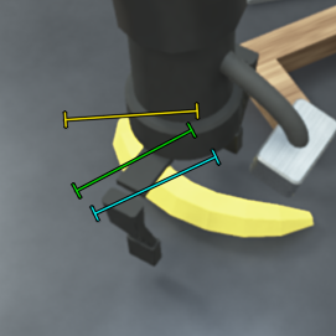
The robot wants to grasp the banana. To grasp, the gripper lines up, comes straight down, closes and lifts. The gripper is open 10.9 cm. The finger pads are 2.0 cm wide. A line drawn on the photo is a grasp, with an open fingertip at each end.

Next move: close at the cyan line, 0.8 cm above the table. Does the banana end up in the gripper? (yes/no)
yes
